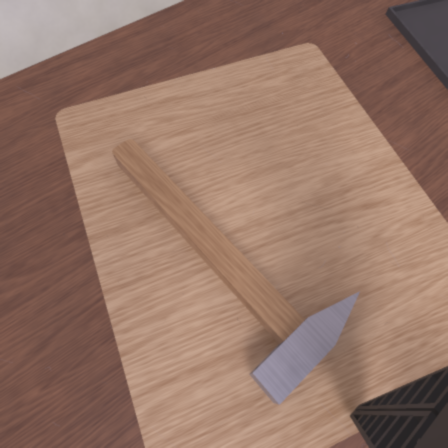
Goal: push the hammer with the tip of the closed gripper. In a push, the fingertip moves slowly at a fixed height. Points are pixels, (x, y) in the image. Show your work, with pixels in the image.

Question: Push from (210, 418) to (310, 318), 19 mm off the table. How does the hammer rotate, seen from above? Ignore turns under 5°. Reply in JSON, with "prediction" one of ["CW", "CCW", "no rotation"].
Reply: Center of mass: (287, 331)
Looking along the push, its line passes 5 mm right of the center of mass.
Pushing on the right turns it counterclockwise.
Answer: {"prediction": "CCW"}
